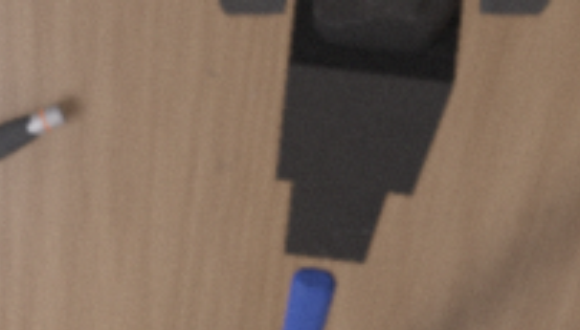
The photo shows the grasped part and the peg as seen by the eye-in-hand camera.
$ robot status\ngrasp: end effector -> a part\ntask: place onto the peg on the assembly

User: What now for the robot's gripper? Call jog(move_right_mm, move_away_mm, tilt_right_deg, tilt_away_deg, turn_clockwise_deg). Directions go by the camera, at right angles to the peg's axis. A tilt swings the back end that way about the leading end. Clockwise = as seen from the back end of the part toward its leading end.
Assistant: jog(-0.1, 0.0, 0, 0, 0)
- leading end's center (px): (327, 227)
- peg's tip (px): (315, 279)
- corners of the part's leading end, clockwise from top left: (290, 188), (373, 198), (365, 265), (282, 255)
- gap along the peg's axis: 15.7 mm
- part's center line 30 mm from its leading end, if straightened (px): (363, 77)
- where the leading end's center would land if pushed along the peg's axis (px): (315, 280)
